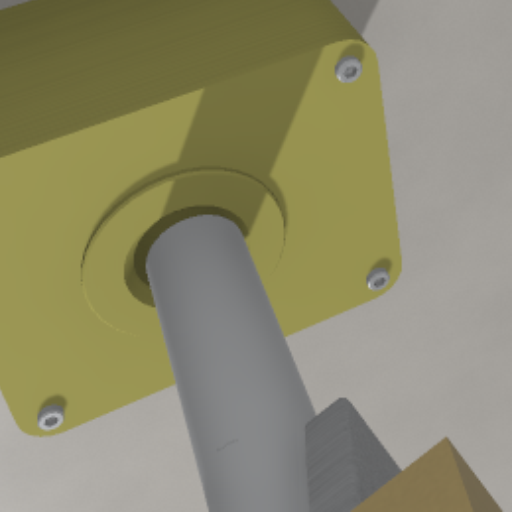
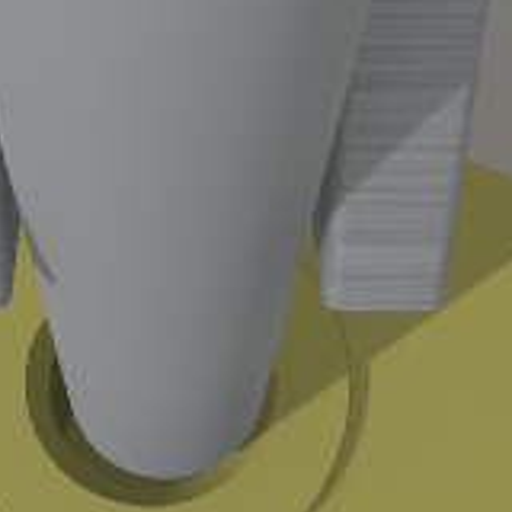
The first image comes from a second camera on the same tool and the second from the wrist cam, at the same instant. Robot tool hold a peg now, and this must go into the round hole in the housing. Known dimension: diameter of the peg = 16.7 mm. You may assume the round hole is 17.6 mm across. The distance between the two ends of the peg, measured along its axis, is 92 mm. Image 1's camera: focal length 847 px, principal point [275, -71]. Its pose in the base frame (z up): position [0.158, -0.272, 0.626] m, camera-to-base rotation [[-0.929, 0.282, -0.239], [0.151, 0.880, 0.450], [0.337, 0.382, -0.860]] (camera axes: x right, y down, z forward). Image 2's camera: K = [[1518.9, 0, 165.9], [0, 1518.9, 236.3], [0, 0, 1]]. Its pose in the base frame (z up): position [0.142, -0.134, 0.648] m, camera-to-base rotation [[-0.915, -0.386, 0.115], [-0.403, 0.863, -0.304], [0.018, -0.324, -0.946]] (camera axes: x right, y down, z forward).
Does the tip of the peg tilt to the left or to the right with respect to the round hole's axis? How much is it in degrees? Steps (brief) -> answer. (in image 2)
Tip at [166, 381]
50 mm back along its center line: [166, 166]
If it were straight, that would be at [182, 165]
The difference has a component of 16.5 px to the left
At about 18.45 px/mm, that's 16.5 / 18.45 = 0.9 mm
Its rear end leans asin(0.9 / 50) = 1° that way, so its tip points to the right
=> right, 1°
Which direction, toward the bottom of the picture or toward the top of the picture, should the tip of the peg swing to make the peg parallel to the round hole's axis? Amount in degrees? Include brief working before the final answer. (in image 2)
Tip at [166, 381]
50 mm back along its center line: [166, 166]
If it were straight, that would be at [182, 165]
The difference has a component of 0.5 px toward the bottom of the picture
At about 17.18 px/mm, that's 0.5 / 17.18 = 0.0 mm
Its rear end leans asin(0.0 / 50) = 0° that way
=> 0°
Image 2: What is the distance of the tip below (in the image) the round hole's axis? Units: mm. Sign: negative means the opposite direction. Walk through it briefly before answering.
Tip at [166, 381], round hole at [150, 380]
Gap along the axis ≈ 0.3 mm
Pushed straight in, it lands at [166, 382]
Its miss has a component of 1.9 px toward the bottom of the picture
Scale that way ≈ 11.42 px/mm
Offset = 1.9 / 11.42 = 0.2 mm
=> +0.2
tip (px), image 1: [195, 255]
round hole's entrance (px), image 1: [188, 258]
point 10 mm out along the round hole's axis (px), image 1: [204, 304]
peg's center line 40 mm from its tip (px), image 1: [273, 487]
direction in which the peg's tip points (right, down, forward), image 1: [-0.32, -0.39, 0.86]
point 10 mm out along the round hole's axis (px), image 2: [151, 350]
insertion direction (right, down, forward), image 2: [-0.02, 0.32, 0.95]
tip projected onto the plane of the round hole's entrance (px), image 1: [195, 253]
